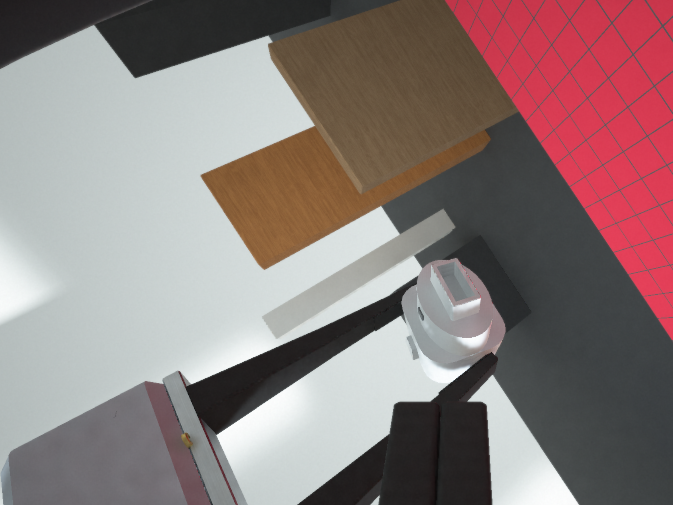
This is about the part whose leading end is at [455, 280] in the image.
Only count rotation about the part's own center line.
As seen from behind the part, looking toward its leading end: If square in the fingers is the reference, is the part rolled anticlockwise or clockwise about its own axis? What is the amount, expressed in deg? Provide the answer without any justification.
17° anticlockwise

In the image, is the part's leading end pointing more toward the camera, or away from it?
toward

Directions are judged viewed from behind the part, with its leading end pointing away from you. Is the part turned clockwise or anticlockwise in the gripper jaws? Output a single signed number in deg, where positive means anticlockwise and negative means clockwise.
17

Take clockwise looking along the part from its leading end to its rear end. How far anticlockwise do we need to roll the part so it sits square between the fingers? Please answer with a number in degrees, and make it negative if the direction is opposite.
17

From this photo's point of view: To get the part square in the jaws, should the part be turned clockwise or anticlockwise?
anticlockwise
